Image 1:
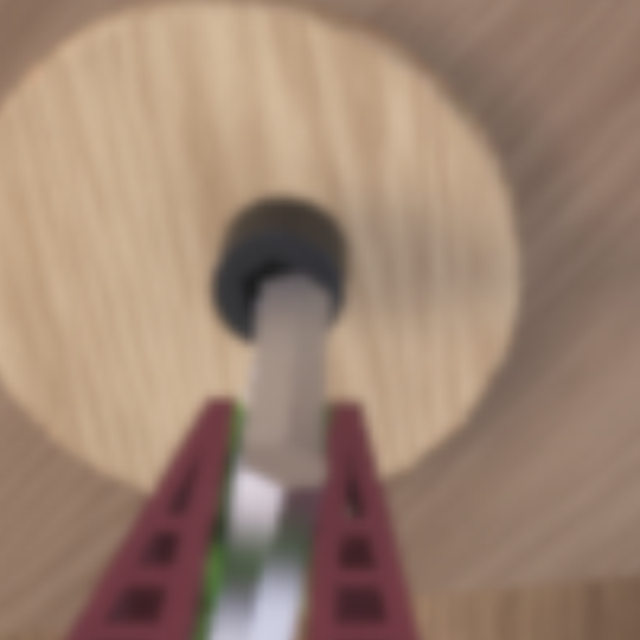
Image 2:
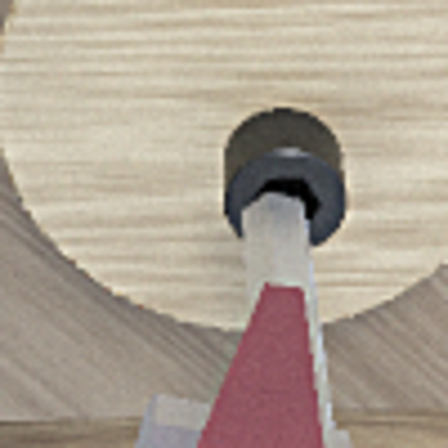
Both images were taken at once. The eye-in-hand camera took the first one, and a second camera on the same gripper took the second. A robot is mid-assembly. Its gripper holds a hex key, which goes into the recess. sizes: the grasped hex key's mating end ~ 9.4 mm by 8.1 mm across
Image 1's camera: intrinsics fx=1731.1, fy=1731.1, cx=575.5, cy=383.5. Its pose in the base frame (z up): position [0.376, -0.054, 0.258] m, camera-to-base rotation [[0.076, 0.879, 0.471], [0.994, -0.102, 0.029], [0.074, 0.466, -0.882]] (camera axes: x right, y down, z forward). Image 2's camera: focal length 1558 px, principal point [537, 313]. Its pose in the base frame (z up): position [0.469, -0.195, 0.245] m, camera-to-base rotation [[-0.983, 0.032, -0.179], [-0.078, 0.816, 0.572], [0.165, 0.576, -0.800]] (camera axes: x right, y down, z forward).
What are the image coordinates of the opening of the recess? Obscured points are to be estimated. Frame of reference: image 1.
[277, 294]
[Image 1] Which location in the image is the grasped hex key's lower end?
[294, 305]
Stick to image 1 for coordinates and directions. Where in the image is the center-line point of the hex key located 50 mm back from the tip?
[274, 510]
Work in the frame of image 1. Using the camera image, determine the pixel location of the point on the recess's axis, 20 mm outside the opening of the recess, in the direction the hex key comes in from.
[263, 368]
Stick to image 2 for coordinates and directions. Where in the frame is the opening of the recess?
[286, 205]
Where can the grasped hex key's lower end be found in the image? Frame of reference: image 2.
[274, 218]
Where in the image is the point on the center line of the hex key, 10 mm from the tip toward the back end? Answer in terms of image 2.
[279, 260]
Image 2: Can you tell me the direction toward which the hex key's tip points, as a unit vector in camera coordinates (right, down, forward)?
[-0.19, -0.60, 0.77]
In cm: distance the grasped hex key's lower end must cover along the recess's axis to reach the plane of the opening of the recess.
0.03 cm
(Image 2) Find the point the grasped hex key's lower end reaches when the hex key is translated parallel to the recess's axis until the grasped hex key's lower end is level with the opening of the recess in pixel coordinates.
[274, 216]
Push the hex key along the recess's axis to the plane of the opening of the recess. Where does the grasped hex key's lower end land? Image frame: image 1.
[294, 304]
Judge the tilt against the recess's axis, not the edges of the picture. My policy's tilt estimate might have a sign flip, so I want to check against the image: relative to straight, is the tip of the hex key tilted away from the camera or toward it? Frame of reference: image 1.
The tip is tilted away from the camera.
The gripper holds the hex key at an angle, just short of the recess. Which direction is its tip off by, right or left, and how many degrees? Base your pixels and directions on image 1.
Left, 2 degrees
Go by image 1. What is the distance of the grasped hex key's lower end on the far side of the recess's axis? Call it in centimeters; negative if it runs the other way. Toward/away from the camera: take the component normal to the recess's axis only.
0.09
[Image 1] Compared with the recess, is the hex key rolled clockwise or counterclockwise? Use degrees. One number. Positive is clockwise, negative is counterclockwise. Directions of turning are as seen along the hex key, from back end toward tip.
18
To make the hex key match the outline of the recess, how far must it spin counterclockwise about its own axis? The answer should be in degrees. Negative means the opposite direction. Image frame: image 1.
18
